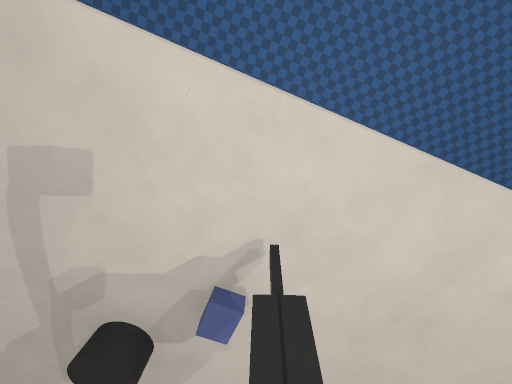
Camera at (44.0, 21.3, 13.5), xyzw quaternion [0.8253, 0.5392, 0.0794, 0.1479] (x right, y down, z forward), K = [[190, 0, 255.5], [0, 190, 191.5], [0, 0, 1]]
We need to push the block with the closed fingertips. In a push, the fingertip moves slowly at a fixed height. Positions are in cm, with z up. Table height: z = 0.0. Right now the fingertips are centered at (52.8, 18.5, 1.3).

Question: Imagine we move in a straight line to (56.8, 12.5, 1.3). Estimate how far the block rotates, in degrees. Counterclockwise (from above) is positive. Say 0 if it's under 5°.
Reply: 0

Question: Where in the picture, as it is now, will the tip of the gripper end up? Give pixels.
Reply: (227, 308)

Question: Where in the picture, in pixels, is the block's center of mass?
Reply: (220, 315)

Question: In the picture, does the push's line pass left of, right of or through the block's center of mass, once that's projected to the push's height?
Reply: Through it
